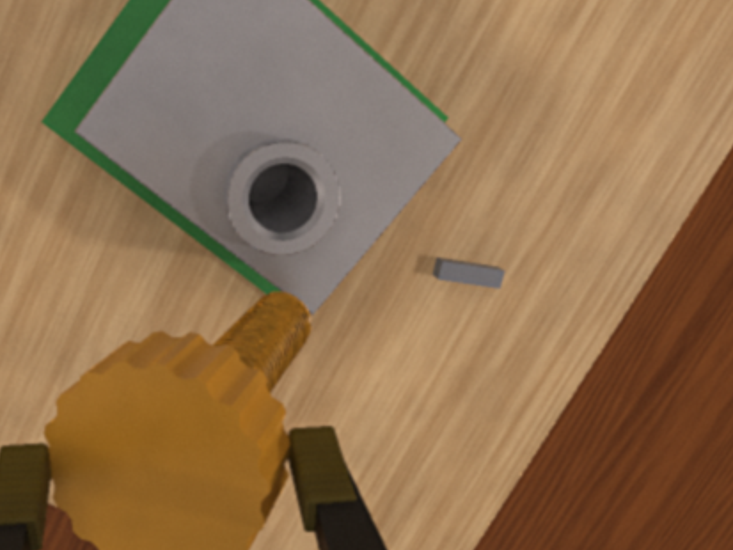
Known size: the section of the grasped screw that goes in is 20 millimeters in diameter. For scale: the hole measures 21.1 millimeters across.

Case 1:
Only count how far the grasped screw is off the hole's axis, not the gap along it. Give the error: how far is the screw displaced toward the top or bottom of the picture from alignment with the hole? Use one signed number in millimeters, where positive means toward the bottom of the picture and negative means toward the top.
+36.7 mm

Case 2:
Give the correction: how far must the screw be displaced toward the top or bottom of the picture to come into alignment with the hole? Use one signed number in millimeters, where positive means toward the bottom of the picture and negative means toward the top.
-36.7 mm

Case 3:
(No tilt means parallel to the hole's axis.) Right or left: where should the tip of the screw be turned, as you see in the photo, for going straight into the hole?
left

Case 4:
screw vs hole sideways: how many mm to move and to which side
0.9 mm, right
